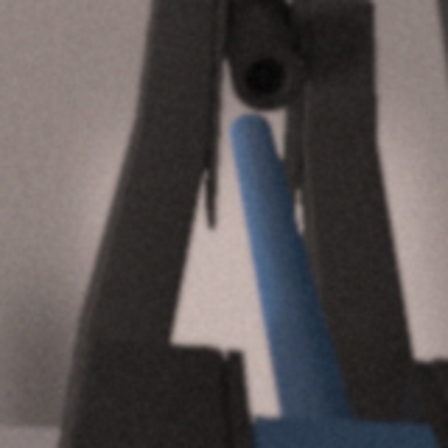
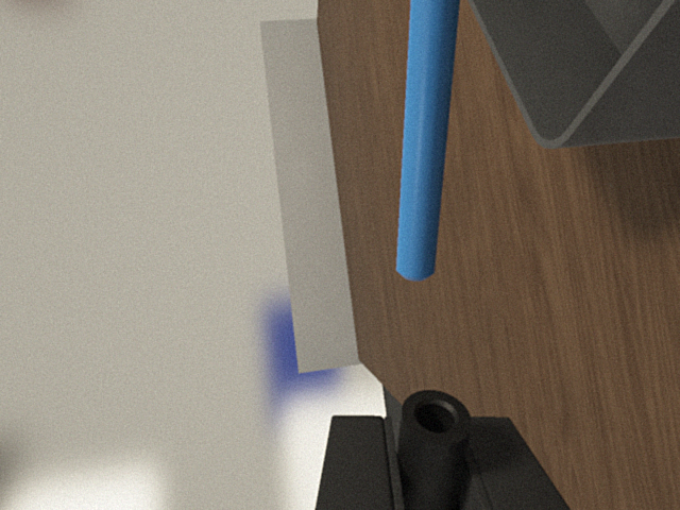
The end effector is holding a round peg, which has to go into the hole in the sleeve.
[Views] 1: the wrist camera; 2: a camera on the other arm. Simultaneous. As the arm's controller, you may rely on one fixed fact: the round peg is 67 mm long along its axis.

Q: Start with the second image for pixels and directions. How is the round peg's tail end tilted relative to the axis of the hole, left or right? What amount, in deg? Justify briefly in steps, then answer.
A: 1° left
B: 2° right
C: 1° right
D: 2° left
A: Tip at (415, 275)
20 mm back along its center line: (427, 109)
If it were straight, that would be at (431, 110)
The difference has a component of 5.5 px left
At about 9.43 px/mm, that's 5.5 / 9.43 = 0.6 mm
Its tail end leans asin(0.6 / 20) = 2° that way, so its tip points right
Final answer: D
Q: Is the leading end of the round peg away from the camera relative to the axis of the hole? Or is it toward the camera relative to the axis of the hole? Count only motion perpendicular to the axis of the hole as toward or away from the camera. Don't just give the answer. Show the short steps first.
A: The second image: tip at (415, 275), hole at (436, 415)
The first image: tip at (250, 129), hole at (267, 78)
Let g be the gap along the axis, d the offset away from the second image's camera, and s the offset to the right in the second image
s ≈ -5.1 mm
In the second image it looks 15.9 mm out along the axis: 0.69 g + 0.72 d + 0.04 s = 15.9
In the first image it looks 5.1 mm out along the axis: 0.42 g - 0.77 d + 0.48 s = 5.1
Solving: g = 21.4 mm, d = 1.9 mm
Final answer: Away
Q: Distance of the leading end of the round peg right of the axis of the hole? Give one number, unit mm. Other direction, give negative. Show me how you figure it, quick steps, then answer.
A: Tip at (415, 275), hole at (436, 415)
Gap along the axis ≈ 21.4 mm
Pushed straight in, it lands at (402, 399)
Its miss has a component of 35.4 px left
Scale that way ≈ 6.94 px/mm
Offset = 35.4 / 6.94 = 5.1 mm
Final answer: -5.1
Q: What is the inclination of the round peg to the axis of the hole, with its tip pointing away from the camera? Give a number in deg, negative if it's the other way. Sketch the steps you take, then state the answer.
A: Tip at (415, 275)
20 mm back along its center line: (427, 109)
If it were straight, that would be at (431, 110)
The difference has a component of 1.7 px away from the camera
At about 1.24 px/mm, that's 1.7 / 1.24 = 1.4 mm
Its tail end leans asin(1.4 / 20) = 4° that way, so its tip points toward the camera
Final answer: -4
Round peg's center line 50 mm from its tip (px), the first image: (314, 409)
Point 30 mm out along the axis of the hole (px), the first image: (298, 193)
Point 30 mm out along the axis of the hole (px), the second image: (466, 221)
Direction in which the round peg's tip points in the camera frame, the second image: [0.00, 0.93, 0.38]
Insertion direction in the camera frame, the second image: [-0.01, 0.89, 0.45]
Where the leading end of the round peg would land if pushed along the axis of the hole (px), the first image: (235, 57)
